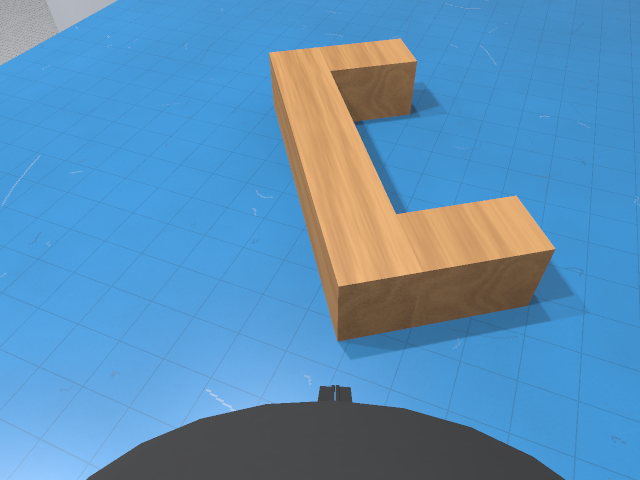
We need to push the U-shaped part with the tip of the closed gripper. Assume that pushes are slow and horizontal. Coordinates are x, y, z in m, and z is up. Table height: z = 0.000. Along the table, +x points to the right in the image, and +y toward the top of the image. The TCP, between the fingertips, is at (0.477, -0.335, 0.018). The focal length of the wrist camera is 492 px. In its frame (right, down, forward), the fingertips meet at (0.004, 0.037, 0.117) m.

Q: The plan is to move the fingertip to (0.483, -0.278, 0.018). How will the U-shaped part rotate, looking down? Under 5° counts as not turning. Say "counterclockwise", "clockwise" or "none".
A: none

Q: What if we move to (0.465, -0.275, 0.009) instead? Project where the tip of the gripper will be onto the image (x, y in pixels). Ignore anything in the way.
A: (295, 237)

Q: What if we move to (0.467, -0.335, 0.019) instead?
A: (294, 395)

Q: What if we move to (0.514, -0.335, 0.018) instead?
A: (494, 394)
